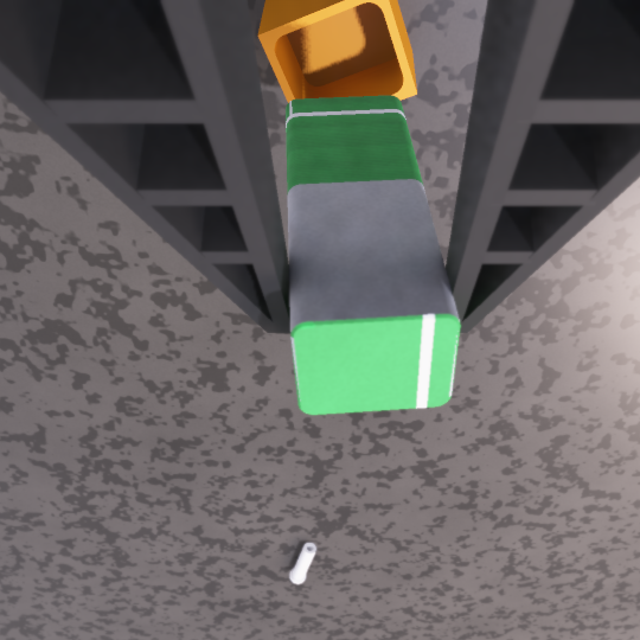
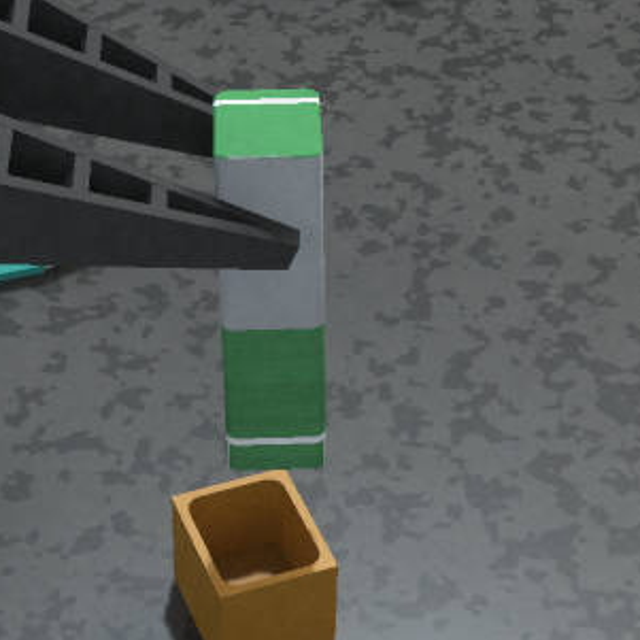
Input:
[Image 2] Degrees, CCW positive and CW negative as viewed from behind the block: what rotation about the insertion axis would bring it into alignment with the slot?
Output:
20°

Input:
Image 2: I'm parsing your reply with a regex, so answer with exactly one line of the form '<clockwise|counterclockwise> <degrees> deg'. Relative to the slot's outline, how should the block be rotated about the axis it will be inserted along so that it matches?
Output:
counterclockwise 20 deg

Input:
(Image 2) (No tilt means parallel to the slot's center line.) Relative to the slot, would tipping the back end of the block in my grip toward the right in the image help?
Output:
Yes

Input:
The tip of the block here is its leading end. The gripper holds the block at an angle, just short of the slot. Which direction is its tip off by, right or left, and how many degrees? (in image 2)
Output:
Right, 2 degrees

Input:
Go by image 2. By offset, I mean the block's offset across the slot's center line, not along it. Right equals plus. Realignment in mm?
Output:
-4 mm

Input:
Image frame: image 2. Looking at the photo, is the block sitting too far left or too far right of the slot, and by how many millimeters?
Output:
Too far right, 4 mm

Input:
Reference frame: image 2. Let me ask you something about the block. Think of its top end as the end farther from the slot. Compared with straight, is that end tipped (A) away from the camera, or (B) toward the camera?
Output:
A

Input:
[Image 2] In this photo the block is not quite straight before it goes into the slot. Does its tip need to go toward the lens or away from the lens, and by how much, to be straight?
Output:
Away from the lens, 4°

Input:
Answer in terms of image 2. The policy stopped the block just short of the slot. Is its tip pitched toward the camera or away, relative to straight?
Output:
Its tip is pitched toward the camera.

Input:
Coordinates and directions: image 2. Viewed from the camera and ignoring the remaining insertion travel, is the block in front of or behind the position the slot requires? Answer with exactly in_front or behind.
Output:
behind
